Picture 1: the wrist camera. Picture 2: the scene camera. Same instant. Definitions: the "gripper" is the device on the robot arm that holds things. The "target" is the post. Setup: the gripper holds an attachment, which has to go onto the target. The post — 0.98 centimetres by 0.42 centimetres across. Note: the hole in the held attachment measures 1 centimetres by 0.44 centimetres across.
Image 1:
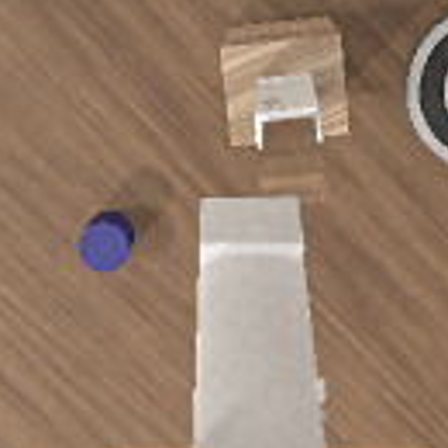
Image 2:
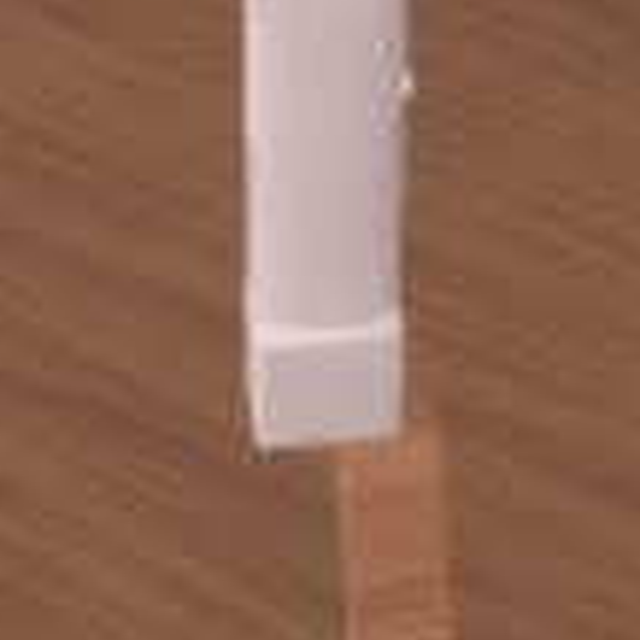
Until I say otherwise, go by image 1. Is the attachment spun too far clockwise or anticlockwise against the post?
clockwise
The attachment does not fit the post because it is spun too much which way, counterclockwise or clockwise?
clockwise
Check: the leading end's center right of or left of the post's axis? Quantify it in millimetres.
Left, 6 mm
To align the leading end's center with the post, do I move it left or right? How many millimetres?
Right, 6 mm
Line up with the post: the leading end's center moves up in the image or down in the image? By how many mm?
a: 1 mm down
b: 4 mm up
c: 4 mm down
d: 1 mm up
b
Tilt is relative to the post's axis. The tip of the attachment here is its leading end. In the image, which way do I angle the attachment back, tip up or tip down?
Tip down
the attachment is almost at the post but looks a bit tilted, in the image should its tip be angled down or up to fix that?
its tip should be angled down.
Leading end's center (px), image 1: [249, 223]
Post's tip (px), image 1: [293, 191]
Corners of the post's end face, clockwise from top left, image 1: [266, 187], [319, 181], [320, 195], [268, 201]
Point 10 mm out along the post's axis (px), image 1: [294, 204]
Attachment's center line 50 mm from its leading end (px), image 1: [258, 410]
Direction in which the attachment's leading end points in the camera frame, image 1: [-0.03, -0.52, 0.86]
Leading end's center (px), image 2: [324, 410]
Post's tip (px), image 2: [384, 402]
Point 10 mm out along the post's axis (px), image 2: [379, 322]
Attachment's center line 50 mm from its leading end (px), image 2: [325, 57]
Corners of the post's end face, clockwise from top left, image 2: [344, 404], [419, 389], [424, 401], [349, 416]
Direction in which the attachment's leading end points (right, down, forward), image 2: [-0.01, 0.72, 0.70]
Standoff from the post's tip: 3 mm
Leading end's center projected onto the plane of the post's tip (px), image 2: [326, 435]
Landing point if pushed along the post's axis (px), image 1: [250, 218]
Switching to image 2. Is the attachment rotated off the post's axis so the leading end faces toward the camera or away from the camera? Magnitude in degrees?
Away, 13°
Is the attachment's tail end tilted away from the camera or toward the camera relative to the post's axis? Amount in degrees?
Toward, 13°
